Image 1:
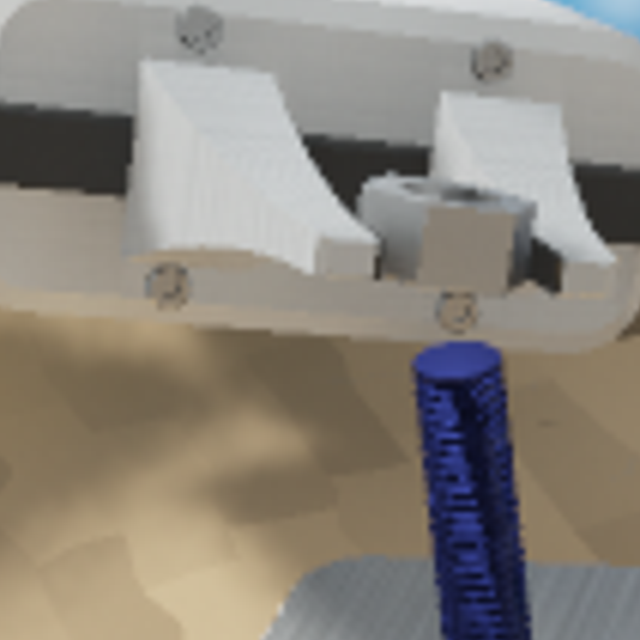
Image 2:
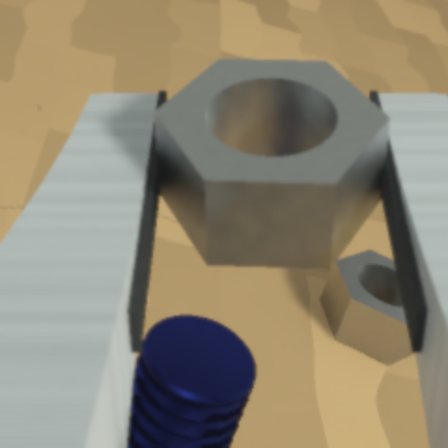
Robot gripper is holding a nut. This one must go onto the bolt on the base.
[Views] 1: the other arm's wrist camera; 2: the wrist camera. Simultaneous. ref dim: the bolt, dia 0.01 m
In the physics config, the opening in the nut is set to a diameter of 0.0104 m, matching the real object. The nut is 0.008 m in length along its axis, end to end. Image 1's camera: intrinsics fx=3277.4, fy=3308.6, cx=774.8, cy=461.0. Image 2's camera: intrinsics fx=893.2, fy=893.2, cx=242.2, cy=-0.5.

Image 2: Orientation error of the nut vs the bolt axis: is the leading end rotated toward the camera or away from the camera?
Away
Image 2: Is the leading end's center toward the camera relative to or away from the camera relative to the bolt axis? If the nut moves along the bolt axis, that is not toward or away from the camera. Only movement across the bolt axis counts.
Away
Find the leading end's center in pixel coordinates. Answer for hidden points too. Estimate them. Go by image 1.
(439, 276)
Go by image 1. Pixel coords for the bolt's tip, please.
(457, 358)
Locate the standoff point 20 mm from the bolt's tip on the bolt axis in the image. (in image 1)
(437, 180)
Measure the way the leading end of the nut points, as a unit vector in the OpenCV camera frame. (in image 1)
[-0.16, 0.96, 0.21]
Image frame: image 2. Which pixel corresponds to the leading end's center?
(269, 198)
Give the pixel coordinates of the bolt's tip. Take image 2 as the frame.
(201, 353)
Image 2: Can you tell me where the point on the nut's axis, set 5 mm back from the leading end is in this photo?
(270, 150)
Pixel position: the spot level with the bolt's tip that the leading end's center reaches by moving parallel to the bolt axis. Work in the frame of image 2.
(228, 314)
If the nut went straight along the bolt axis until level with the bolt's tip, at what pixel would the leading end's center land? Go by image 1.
(451, 384)
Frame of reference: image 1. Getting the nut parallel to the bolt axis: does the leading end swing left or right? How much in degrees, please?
14 deg right
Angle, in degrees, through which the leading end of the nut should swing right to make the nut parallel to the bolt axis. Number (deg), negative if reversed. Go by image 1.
14
